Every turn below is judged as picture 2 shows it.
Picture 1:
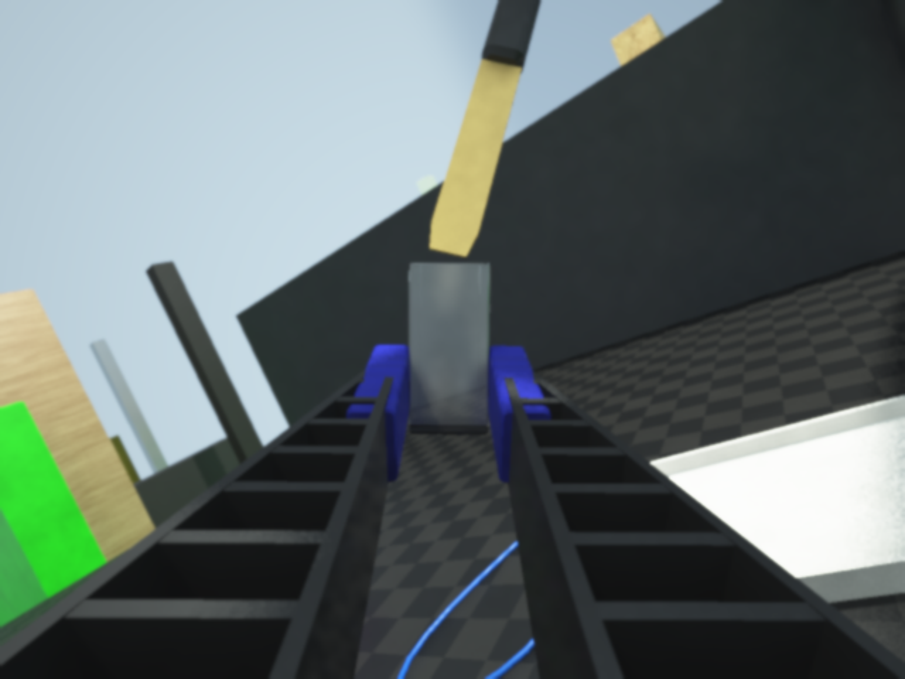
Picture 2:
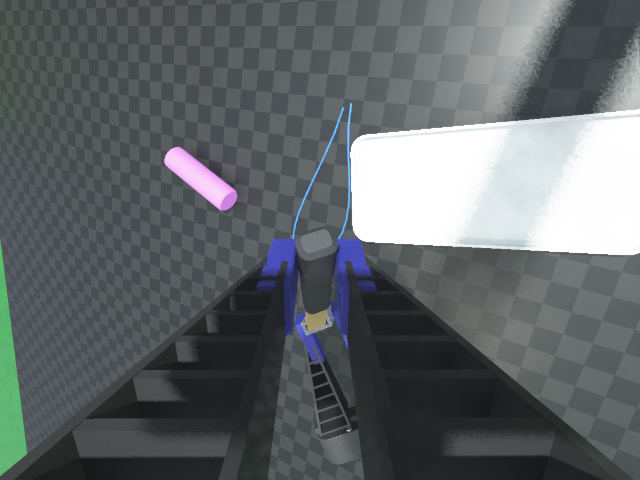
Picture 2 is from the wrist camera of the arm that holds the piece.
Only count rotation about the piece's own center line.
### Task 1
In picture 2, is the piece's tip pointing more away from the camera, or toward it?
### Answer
away
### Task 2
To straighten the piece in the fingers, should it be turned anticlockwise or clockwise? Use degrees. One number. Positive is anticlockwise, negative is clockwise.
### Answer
-19
